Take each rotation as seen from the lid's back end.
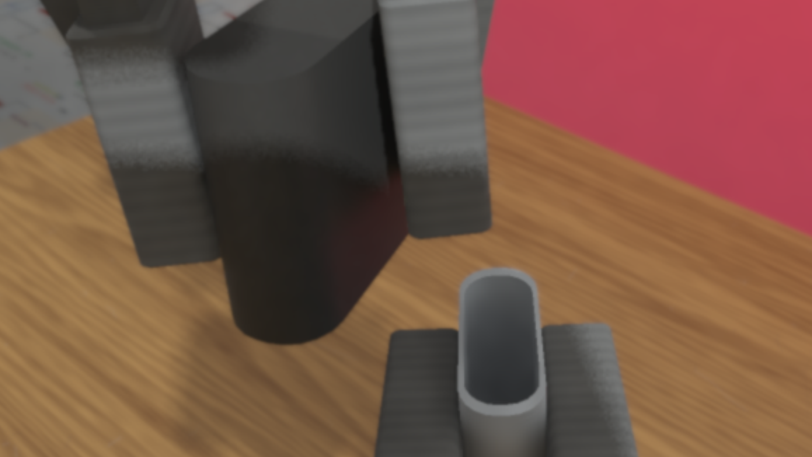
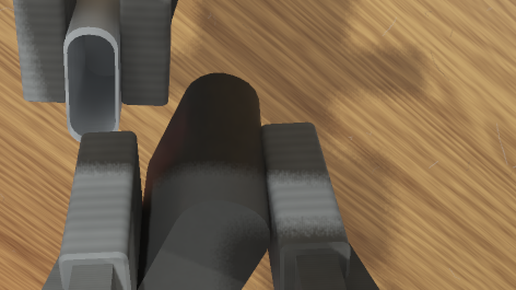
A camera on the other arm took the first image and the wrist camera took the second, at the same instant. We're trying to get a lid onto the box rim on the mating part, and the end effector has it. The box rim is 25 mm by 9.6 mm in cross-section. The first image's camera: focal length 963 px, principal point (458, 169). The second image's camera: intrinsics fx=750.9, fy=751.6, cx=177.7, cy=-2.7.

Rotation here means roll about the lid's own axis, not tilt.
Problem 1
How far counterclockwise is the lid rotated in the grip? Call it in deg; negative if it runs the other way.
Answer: -26
